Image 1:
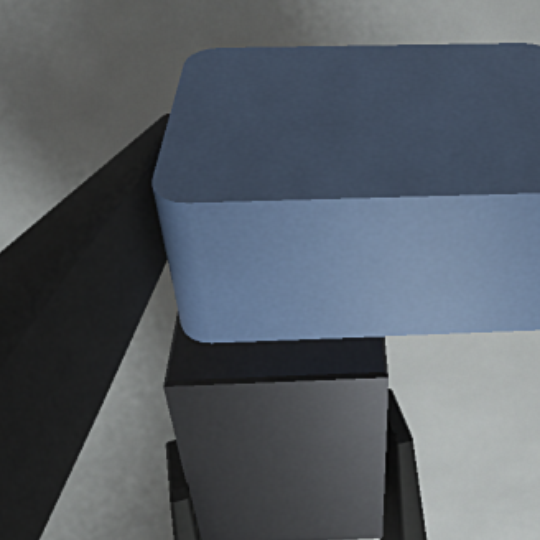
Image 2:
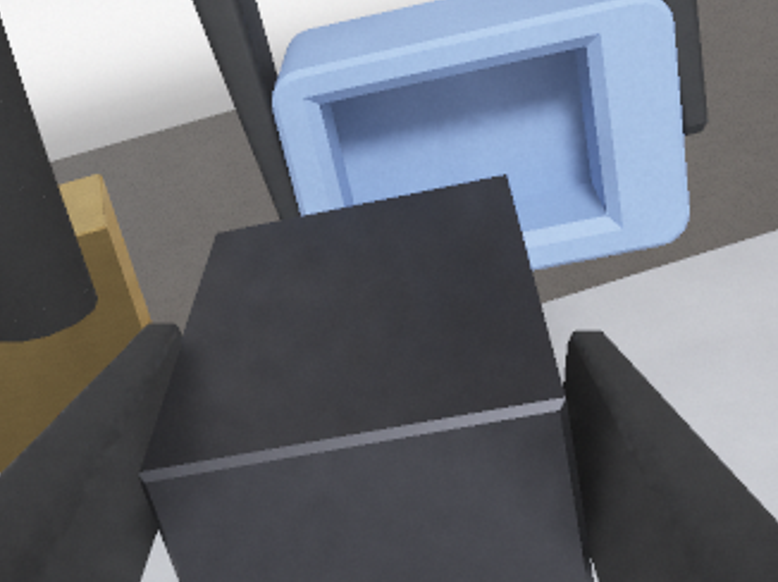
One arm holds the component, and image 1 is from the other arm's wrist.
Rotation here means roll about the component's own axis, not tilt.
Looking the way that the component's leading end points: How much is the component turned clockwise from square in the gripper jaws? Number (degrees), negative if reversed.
-13
